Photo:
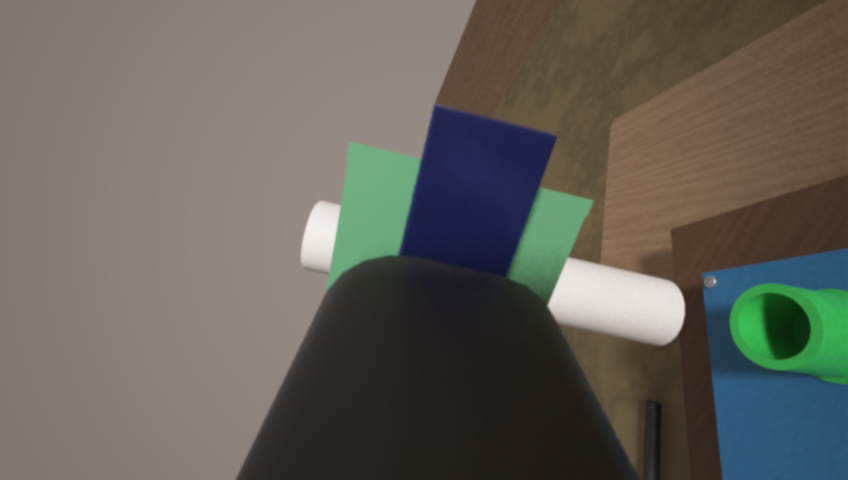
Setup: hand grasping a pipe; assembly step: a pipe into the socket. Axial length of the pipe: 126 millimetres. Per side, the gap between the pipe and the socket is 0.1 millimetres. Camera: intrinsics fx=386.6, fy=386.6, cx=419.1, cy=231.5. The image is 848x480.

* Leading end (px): [658, 312]
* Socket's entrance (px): [771, 325]
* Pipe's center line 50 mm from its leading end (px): [525, 282]
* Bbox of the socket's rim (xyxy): [738, 292, 810, 359]
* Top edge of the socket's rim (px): [773, 292]
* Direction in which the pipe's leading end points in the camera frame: [0.97, 0.22, 0.06]
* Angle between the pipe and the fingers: 90°
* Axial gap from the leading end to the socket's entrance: 42.0 mm
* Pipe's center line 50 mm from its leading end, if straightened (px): [532, 292]
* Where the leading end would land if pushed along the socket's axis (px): [752, 326]
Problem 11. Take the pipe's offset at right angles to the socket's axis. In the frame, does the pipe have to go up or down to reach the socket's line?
It has to go up in the frame.
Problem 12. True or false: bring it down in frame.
False
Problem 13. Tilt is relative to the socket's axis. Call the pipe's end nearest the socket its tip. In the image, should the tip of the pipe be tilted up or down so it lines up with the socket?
up
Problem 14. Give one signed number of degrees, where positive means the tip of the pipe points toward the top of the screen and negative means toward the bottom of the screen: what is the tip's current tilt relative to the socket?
-4
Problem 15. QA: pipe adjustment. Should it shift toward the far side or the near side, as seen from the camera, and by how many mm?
Near side, 6.6 mm
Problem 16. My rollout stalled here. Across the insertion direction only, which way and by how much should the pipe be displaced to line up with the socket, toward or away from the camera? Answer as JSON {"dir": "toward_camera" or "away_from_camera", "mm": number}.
{"dir": "toward_camera", "mm": 6.6}
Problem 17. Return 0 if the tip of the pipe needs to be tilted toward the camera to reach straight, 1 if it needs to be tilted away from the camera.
1
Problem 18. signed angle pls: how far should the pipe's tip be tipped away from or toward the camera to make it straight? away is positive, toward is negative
+7°
